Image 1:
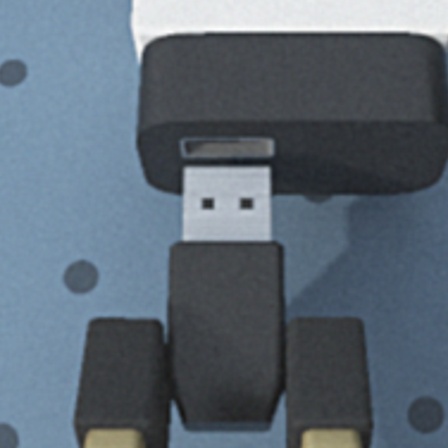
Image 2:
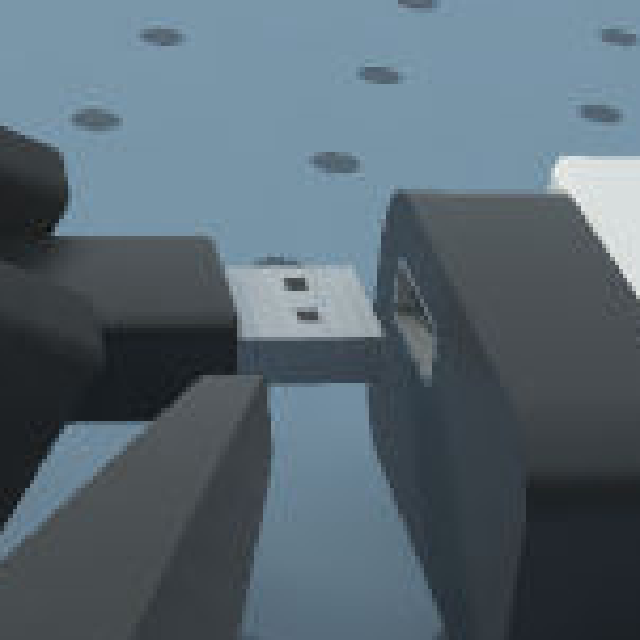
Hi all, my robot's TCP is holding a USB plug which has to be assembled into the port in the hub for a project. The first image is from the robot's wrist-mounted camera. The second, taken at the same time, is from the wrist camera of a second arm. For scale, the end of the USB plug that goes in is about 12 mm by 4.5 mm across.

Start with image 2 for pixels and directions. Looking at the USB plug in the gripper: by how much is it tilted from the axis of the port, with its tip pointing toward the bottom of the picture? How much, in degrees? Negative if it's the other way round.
0
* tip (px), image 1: (228, 173)
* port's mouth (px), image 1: (227, 148)
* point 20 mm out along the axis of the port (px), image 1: (226, 280)
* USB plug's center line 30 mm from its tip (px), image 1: (226, 381)
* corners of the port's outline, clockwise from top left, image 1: (182, 140), (271, 139), (271, 155), (185, 156)
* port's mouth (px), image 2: (414, 322)
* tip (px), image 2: (368, 323)
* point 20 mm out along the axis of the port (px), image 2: (171, 325)
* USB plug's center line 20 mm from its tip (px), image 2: (121, 326)
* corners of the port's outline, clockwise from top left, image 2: (401, 259), (436, 333), (428, 387), (394, 311)
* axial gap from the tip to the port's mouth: 4 mm
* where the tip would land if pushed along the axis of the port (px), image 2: (414, 322)
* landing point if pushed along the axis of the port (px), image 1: (228, 148)
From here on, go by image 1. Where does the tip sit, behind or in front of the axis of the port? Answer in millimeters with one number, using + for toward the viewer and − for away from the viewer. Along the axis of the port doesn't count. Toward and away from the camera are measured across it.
0
